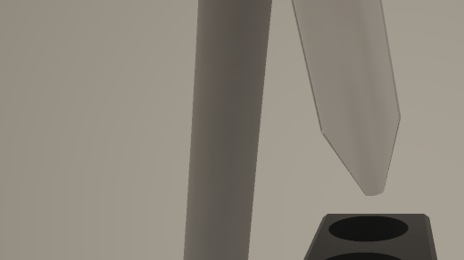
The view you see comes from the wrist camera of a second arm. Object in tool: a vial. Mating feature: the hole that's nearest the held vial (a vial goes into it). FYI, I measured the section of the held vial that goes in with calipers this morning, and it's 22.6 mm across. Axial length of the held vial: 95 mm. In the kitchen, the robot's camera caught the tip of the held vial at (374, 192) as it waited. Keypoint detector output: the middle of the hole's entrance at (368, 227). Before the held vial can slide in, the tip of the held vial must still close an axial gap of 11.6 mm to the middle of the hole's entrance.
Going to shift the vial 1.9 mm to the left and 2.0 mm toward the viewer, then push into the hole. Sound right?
No. That move goes the wrong way. Swing the vial's tail end 10° to the right and 3° away from the viewer, pivoting on its tip. Shift the vial 1.9 mm to the left and 2.0 mm away from the viewer. Then push it straight in.
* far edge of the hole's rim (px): (368, 215)
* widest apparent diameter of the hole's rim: 80 px
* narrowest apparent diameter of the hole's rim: 26 px
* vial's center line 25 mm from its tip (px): (357, 107)
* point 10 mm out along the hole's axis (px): (368, 195)
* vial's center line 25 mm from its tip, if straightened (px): (372, 105)
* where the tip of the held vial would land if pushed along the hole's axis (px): (374, 229)
